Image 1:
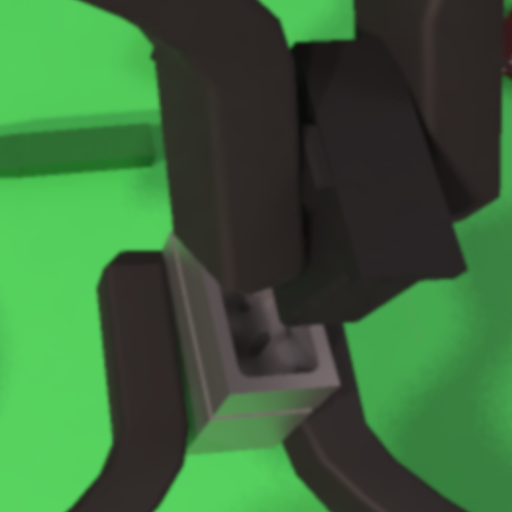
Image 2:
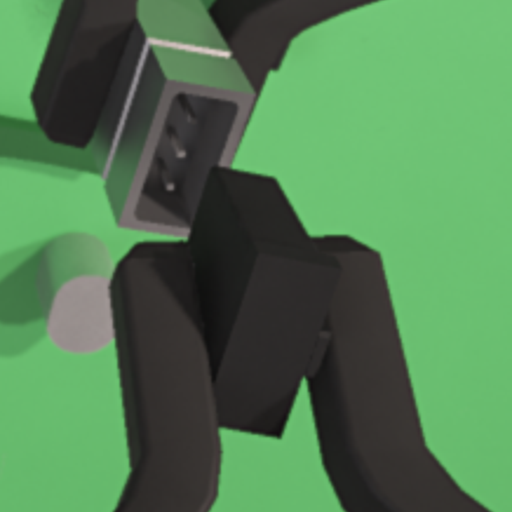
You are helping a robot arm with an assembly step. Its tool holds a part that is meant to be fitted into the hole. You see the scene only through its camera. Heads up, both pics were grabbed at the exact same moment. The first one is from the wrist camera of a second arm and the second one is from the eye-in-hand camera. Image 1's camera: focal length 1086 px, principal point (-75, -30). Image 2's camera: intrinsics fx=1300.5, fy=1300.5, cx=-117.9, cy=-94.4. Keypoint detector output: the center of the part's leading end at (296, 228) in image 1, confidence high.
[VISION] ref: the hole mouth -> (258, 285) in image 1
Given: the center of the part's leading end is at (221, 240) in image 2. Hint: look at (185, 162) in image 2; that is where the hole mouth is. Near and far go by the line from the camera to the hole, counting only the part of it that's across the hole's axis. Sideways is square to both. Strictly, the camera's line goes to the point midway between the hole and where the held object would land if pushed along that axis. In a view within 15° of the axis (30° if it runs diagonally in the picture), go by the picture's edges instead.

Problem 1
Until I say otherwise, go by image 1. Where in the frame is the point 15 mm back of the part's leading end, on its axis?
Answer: (366, 159)
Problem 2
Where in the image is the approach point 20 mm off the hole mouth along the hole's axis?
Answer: (316, 195)
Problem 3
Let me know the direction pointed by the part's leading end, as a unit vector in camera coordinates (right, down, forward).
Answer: [-0.04, 0.52, 0.85]
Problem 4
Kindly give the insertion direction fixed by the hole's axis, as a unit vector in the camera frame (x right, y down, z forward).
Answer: [0.02, 0.58, 0.81]
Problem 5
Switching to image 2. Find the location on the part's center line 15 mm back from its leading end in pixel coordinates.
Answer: (264, 335)
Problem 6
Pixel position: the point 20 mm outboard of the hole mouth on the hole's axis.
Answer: (239, 283)
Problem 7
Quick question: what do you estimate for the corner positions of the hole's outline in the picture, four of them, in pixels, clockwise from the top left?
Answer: (174, 91), (240, 102), (195, 229), (131, 219)
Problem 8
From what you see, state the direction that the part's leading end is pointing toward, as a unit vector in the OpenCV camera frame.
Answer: [0.01, -0.29, 0.96]
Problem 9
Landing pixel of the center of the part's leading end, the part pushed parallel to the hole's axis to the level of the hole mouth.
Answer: (185, 161)
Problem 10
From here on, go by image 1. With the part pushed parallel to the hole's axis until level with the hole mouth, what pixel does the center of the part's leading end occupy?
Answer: (258, 286)
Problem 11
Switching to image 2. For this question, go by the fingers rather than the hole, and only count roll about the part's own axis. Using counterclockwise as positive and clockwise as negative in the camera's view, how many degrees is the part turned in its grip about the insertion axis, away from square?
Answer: -14°
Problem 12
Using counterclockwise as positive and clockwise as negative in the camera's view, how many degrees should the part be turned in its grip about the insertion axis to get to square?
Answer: +14°
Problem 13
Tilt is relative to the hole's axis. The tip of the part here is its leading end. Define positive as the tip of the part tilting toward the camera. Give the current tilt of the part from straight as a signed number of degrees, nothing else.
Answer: -5
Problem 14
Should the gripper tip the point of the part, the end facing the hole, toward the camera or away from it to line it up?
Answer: Toward the camera
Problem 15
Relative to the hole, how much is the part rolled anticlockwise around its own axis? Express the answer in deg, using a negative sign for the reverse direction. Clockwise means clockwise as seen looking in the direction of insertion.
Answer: 0
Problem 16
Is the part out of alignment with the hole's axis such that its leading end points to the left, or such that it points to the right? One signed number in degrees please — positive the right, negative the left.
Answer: 0
